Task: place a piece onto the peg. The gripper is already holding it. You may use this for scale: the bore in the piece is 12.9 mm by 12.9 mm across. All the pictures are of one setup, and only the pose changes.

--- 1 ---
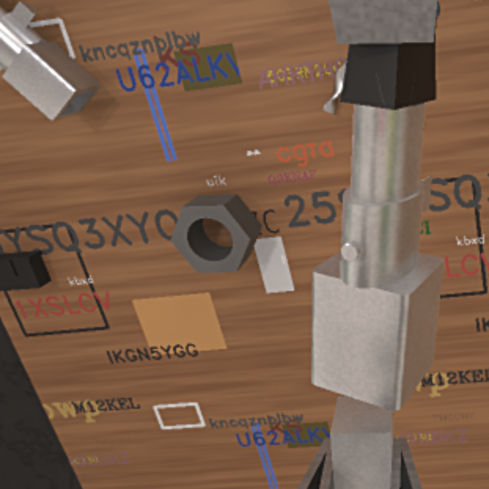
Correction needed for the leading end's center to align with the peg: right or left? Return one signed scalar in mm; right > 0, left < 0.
-3
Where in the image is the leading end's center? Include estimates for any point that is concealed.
(374, 373)
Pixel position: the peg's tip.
(363, 413)

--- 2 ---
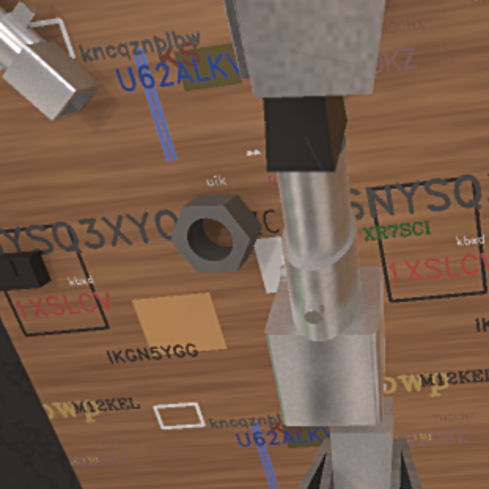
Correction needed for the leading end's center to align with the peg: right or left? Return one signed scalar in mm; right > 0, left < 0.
5
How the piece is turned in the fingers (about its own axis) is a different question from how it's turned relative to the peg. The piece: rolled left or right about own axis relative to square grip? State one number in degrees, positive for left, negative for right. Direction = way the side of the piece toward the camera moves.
19.5
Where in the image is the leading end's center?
(337, 388)
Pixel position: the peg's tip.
(363, 413)

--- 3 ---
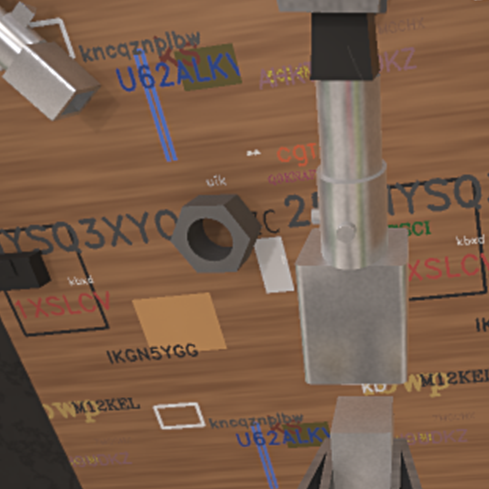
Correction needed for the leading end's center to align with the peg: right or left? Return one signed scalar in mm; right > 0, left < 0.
0
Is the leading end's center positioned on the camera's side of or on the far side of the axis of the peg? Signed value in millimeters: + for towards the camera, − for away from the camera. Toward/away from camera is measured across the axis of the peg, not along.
0
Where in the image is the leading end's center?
(360, 357)
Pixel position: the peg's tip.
(363, 413)
